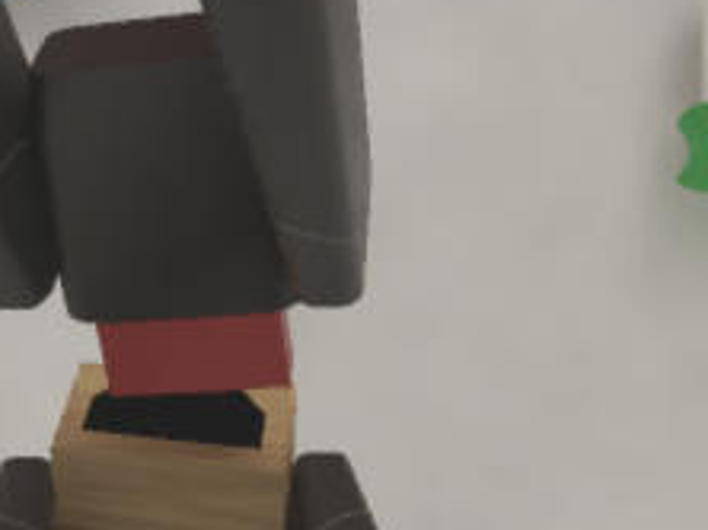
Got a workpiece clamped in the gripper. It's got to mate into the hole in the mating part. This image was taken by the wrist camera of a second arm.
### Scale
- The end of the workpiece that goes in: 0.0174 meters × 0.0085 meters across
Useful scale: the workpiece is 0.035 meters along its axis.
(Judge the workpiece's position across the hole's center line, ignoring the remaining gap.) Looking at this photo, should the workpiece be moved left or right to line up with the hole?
It should be moved left.
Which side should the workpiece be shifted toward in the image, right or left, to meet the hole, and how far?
Left, 3 mm
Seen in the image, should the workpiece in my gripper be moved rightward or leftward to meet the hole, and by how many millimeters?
Leftward, 3 mm
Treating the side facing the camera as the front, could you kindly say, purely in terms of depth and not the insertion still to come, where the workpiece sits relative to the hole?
In front of it
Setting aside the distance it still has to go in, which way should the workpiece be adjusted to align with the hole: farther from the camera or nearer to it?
Farther
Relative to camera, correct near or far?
Far
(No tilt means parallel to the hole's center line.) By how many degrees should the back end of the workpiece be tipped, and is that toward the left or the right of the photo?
9°, toward the right.
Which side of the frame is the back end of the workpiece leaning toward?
Left
